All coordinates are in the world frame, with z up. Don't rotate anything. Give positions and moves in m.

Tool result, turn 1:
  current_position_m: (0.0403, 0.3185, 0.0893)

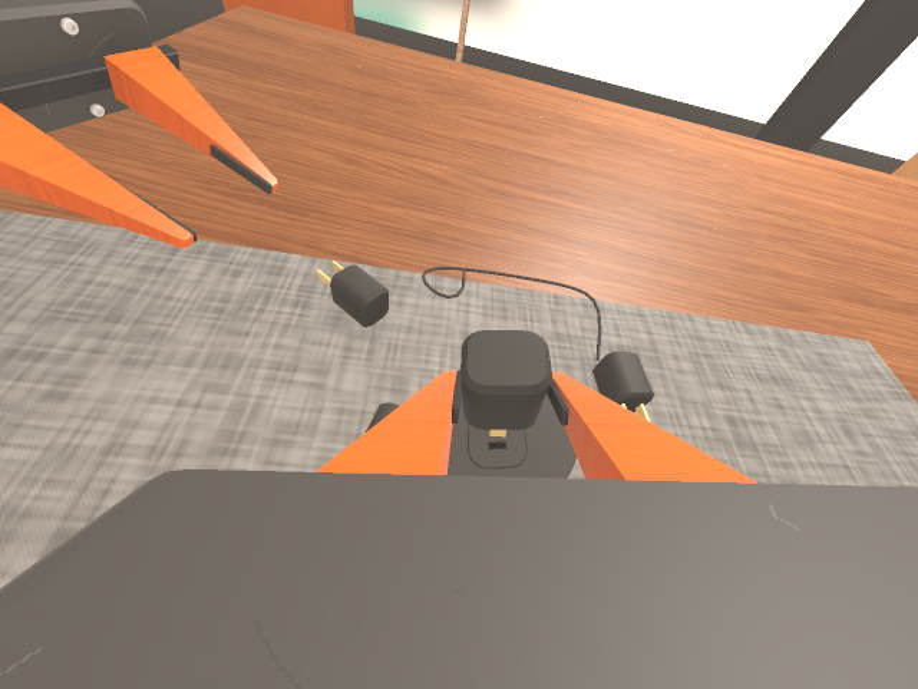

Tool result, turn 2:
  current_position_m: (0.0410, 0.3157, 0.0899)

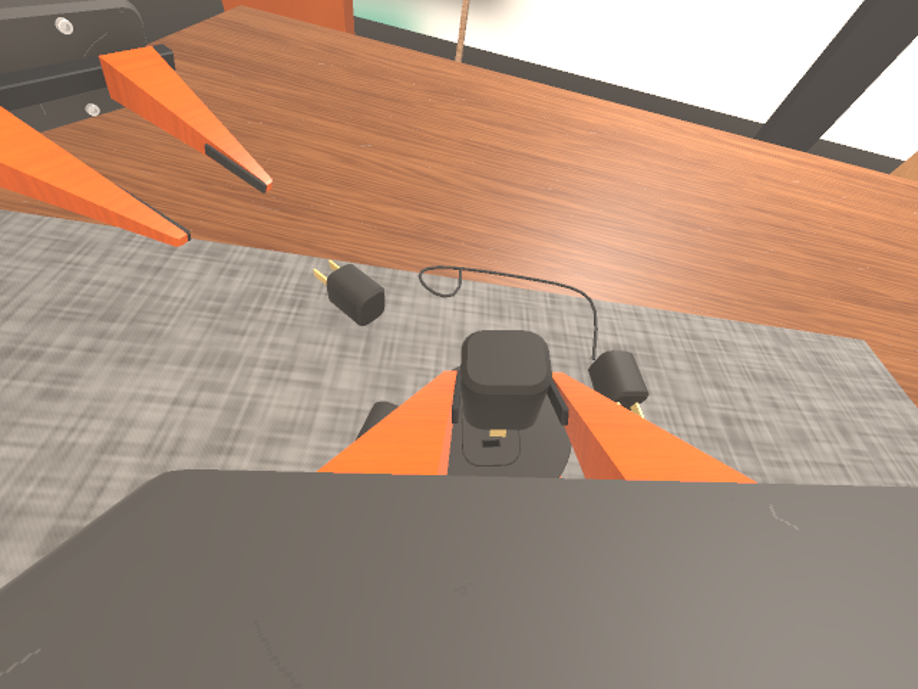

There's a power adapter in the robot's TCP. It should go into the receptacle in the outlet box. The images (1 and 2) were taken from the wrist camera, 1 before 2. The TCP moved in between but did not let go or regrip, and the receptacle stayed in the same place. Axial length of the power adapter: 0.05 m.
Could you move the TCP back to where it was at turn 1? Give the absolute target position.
(0.0403, 0.3185, 0.0893)

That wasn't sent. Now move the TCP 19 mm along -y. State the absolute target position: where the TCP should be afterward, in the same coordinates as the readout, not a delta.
(0.0410, 0.2967, 0.0899)
